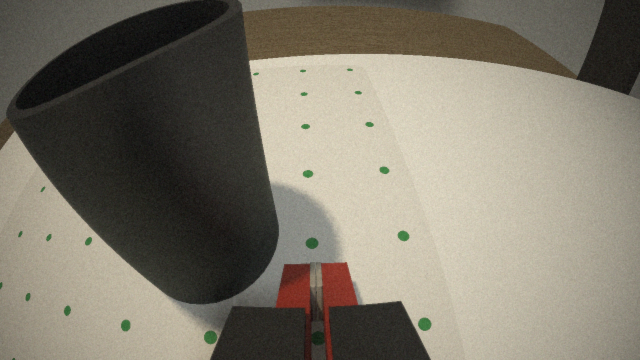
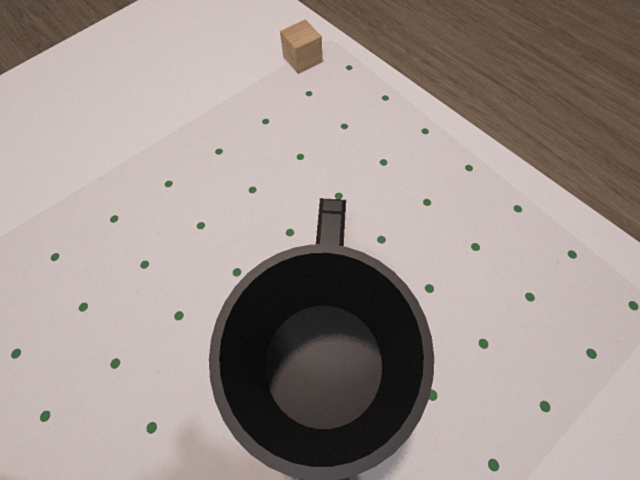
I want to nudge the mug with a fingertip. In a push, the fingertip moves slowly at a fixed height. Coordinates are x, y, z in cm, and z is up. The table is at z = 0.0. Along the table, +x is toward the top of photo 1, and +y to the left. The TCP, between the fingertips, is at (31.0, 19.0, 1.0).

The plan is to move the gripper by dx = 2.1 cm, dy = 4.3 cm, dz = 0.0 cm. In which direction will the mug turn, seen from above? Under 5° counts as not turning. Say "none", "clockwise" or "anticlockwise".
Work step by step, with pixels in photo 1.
The push goes from (316, 278) to (223, 231).
In photo 1, it goes mostly left.
The center of mass is at (166, 166). Projected to the push's height, it's at (193, 215).
The push's line passes through the center of mass.
Pushing left, through the center of mass, slides it with almost no turn.
Answer: none
